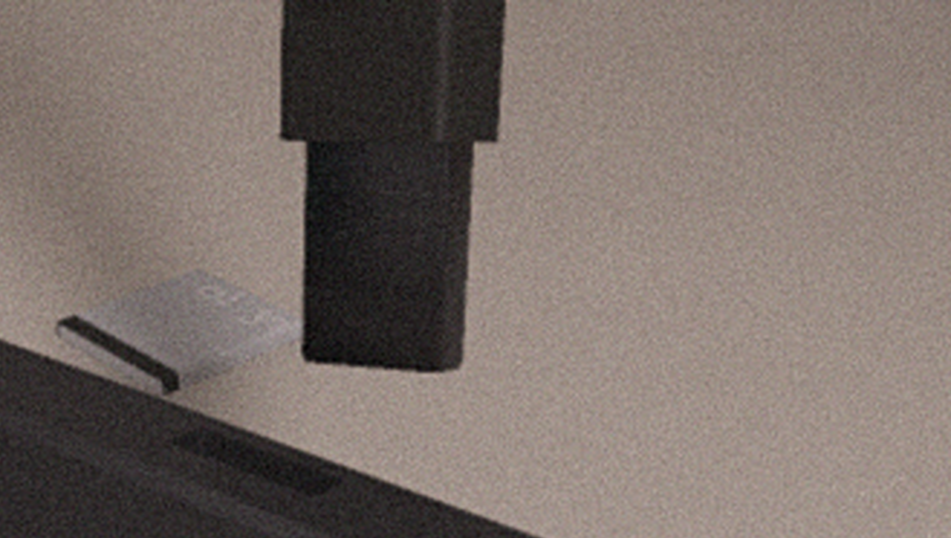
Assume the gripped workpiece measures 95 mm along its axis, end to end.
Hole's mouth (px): [255, 460]
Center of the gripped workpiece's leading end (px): [380, 365]
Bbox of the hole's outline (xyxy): [164, 427, 346, 497]
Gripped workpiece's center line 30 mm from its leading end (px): [391, 51]
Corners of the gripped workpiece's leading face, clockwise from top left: [302, 362], [329, 358], [461, 369], [435, 374]
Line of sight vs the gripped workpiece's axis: 84°
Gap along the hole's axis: 8 mm
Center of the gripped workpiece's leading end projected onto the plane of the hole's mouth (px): [366, 440]
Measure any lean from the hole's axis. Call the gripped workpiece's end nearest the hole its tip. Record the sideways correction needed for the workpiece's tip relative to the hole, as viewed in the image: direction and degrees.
Left, 9°
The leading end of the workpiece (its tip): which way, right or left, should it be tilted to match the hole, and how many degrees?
Left, 9°
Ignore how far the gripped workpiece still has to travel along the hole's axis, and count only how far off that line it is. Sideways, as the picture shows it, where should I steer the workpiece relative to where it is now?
Further left
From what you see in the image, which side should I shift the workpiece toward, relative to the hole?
The left
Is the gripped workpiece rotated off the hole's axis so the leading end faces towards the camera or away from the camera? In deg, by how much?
Towards, 10°
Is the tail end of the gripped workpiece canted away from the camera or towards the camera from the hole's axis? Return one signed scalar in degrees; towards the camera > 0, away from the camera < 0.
-10
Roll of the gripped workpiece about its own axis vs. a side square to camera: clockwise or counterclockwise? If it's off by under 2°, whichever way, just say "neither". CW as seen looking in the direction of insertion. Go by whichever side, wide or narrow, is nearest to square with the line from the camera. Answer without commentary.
Clockwise
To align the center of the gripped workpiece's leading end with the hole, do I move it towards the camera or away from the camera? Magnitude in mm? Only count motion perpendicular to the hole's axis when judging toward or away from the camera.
Towards, 12 mm
